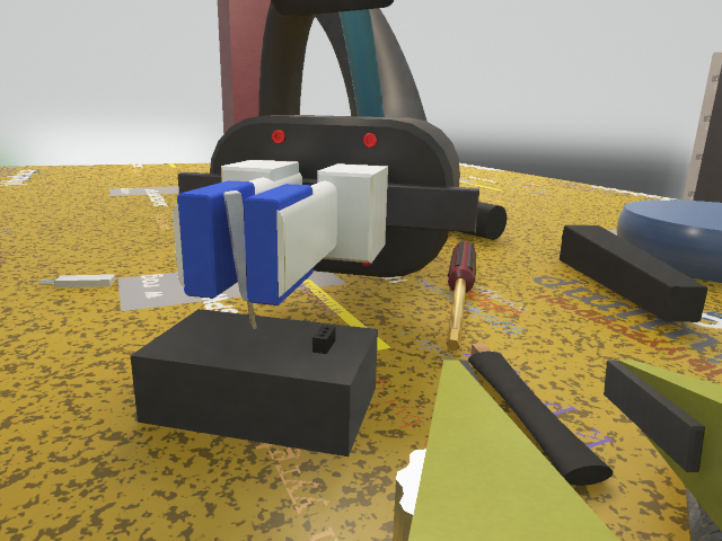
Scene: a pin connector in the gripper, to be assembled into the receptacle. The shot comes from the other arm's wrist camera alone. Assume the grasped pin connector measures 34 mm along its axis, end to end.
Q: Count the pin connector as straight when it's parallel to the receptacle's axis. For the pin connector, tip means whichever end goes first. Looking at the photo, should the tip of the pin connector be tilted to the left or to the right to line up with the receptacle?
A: To the left.
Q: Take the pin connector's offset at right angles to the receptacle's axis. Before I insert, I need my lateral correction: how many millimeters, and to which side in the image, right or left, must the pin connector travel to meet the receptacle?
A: 19 mm, right
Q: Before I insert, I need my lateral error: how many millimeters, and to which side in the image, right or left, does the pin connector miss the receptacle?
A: 19 mm, left
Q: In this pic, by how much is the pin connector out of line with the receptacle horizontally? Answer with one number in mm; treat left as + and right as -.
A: +19 mm
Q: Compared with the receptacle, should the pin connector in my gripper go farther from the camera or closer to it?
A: It should go farther from the camera.
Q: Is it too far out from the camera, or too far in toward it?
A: Too far in toward the camera, 16 mm.
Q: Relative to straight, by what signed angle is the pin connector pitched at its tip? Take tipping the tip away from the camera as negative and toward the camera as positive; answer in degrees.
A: +4°
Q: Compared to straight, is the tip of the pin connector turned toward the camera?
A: Yes
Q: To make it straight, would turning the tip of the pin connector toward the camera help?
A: No
